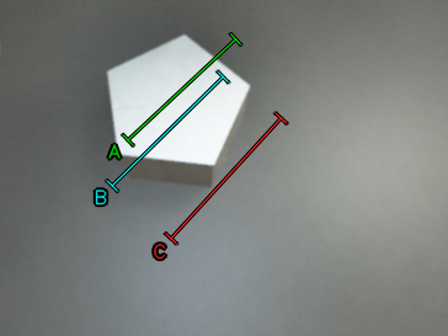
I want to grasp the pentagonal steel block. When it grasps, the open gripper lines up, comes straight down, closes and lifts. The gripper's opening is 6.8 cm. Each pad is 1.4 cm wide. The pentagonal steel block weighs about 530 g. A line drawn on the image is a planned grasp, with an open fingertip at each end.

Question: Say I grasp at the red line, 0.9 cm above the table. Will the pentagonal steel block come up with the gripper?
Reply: No
